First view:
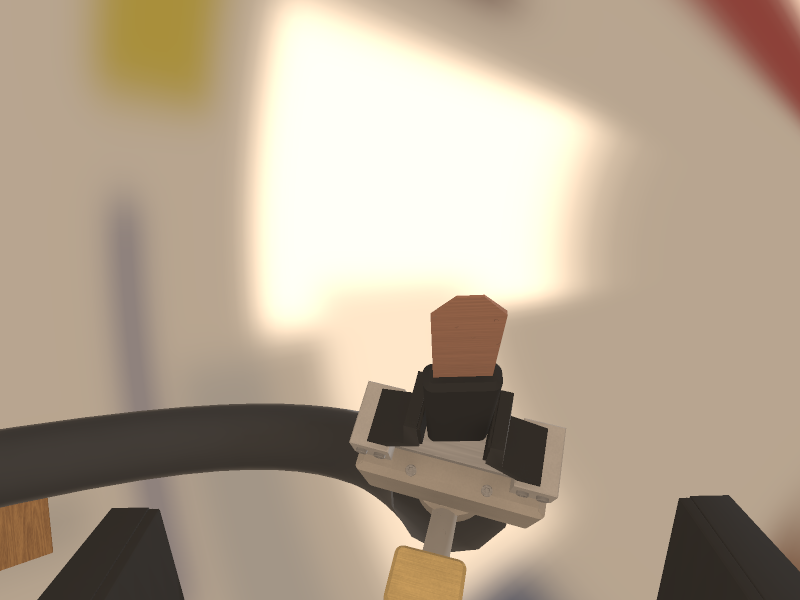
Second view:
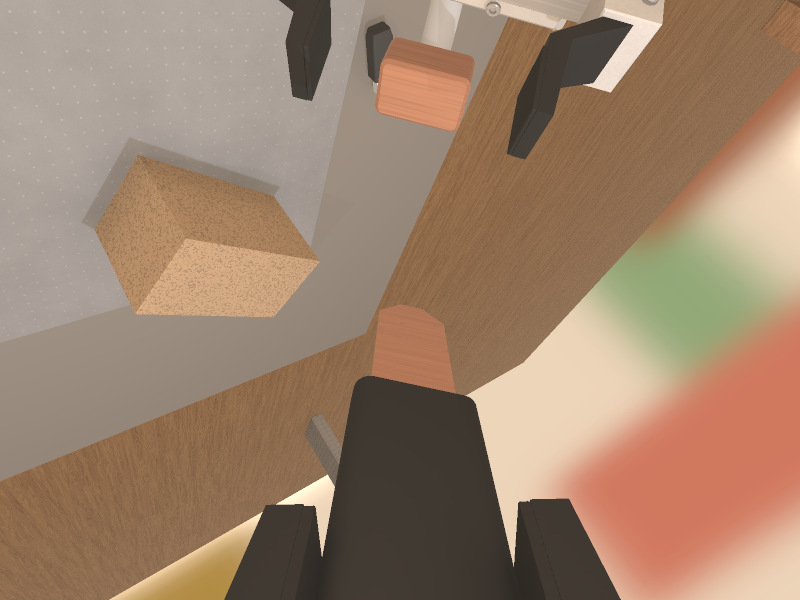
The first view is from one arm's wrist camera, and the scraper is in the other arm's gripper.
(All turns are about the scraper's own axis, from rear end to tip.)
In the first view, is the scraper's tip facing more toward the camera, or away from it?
toward
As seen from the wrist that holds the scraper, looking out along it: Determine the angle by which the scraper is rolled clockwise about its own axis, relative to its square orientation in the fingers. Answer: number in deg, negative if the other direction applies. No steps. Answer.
15.4
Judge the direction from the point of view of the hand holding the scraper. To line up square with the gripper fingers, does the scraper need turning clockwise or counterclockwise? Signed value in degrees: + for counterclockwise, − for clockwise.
15.4
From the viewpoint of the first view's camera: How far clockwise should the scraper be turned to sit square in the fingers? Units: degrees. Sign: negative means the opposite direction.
15.4
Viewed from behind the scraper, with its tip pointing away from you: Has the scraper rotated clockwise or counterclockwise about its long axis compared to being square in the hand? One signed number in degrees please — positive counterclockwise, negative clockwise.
-15.4
